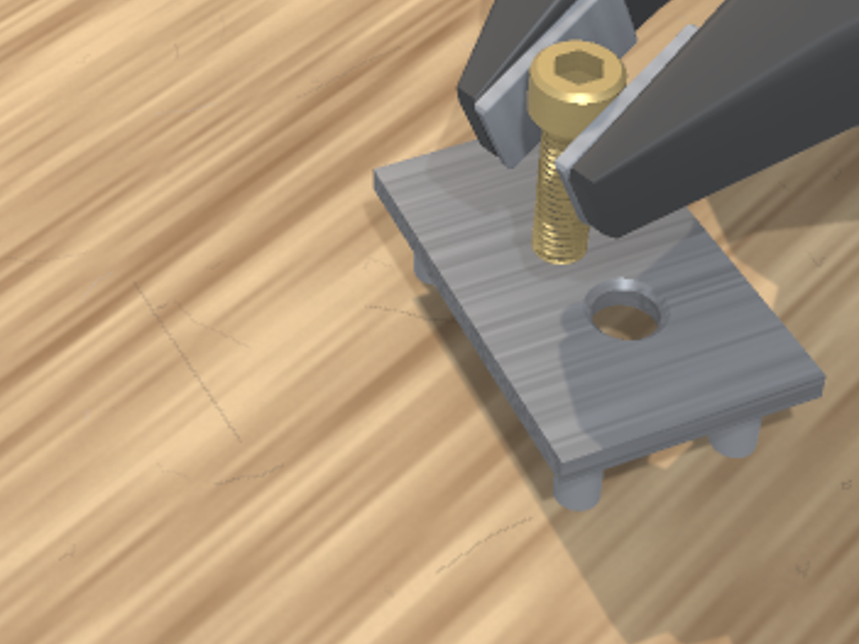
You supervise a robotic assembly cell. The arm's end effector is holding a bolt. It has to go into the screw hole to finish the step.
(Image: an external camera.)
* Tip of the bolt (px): (559, 246)
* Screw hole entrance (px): (626, 309)
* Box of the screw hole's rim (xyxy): [591, 284, 661, 334]
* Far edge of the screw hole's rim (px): (628, 284)
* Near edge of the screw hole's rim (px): (624, 334)
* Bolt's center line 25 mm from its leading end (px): (578, 68)
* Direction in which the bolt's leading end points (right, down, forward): [0.07, 0.75, 0.66]
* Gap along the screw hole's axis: 6.3 mm
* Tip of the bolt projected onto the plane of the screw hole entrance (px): (555, 287)
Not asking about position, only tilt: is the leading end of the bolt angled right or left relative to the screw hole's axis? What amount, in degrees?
Left, 1°
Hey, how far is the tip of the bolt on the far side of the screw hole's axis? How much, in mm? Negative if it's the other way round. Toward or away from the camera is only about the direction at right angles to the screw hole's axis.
1.9
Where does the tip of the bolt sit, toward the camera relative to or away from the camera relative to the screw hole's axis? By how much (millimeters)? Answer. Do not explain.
Away, 1.9 mm
